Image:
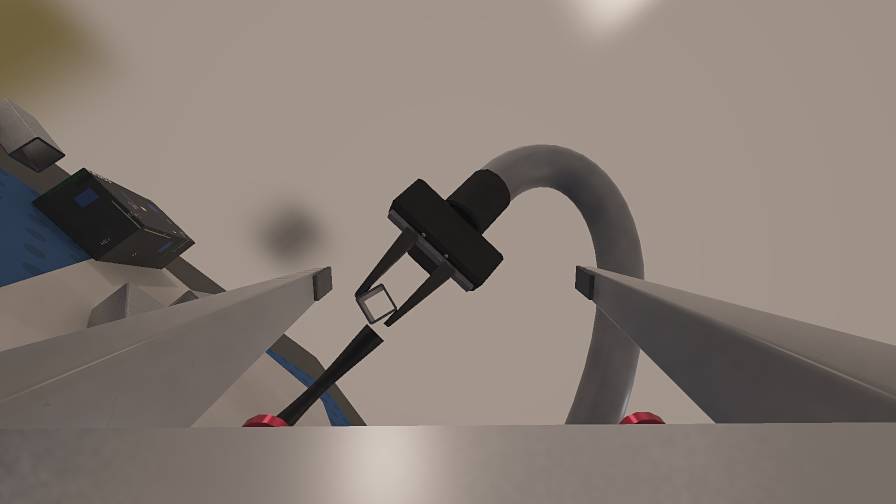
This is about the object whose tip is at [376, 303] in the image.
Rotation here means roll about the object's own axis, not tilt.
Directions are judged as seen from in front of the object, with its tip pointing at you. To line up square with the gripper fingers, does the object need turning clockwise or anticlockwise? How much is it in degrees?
Anticlockwise, 16°
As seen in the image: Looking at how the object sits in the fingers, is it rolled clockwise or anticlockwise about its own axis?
Clockwise
